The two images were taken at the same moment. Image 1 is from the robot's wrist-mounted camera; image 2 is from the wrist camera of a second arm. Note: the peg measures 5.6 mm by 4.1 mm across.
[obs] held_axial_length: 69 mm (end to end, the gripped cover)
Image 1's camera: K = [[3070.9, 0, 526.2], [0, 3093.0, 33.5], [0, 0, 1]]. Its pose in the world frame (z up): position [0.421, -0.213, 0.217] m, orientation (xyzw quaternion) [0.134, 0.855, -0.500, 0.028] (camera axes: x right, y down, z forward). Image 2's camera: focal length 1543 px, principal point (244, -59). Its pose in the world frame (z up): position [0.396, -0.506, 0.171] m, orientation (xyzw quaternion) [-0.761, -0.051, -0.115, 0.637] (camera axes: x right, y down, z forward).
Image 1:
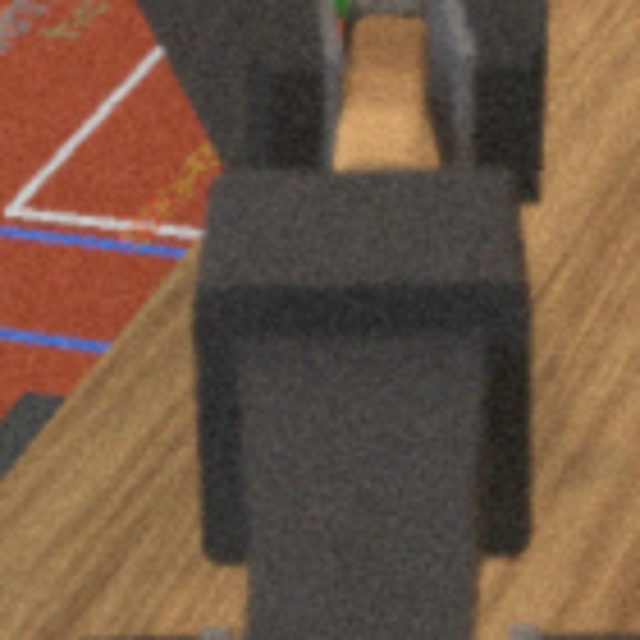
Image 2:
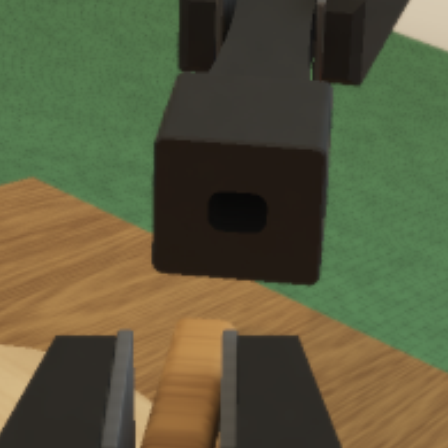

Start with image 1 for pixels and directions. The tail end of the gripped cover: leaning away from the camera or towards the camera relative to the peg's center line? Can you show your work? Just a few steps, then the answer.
If it were straight, the gripped cover would be seen about 22° from end-on
It's seen about 24° from end-on
Its tail end leans 24 - 22 = 2° away from the camera, so its leading end points towards the camera
So: Away

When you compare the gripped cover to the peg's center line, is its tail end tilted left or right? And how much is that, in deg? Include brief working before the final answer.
Leading end at (365, 298)
30 mm back along its center line: (362, 559)
If it were straight, that would be at (341, 532)
The difference has a component of 23.5 px right
At about 21.07 px/mm, that's 23.5 / 21.07 = 1.1 mm
Its tail end leans asin(1.1 / 30) = 2° that way, so its leading end points left
So: Right, 2°

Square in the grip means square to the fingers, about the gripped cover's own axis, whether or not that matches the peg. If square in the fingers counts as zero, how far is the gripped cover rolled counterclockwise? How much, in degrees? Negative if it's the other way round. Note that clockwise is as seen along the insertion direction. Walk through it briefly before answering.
Across its leading end, its midline runs from (212, 301) to (518, 295)
Square in the fingers, that would run from (212, 301) to (518, 295)
So it's rolled about 0°
So: 0

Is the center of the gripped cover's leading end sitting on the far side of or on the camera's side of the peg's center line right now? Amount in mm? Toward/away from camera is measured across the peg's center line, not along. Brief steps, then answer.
Image 1: leading end at (365, 298), peg at (377, 178)
Image 2: leading end at (237, 212), peg at (207, 332)
Let g be the gap along the axis, d the offset away from image 1's camera, and s the offset to the right in image 1
s ≈ 0.1 mm
In image 1 it looks 6.8 mm out along the axis: 0.33 g + 0.94 d = 6.8
In image 2 it looks 12.1 mm out along the axis: 0.6 g - 0.76 d - 0.24 s = 12.1
Solving: g = 20.3 mm, d = 0.1 mm
So: Far side, 0.1 mm

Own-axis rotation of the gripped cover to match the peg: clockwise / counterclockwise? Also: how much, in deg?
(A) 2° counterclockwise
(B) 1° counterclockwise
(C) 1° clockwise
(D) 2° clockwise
D

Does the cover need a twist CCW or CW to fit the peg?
It needs a 2° twist CW.
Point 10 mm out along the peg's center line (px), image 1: (371, 233)
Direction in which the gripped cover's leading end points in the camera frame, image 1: [-0.04, -0.33, 0.94]
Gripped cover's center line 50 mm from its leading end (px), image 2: (275, 25)
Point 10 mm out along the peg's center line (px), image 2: (223, 269)
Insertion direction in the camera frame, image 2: [-0.13, 0.37, -0.92]
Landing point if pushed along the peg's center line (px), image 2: (206, 333)
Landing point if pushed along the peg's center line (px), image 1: (378, 179)

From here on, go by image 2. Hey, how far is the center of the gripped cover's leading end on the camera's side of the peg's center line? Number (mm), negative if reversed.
-0.1
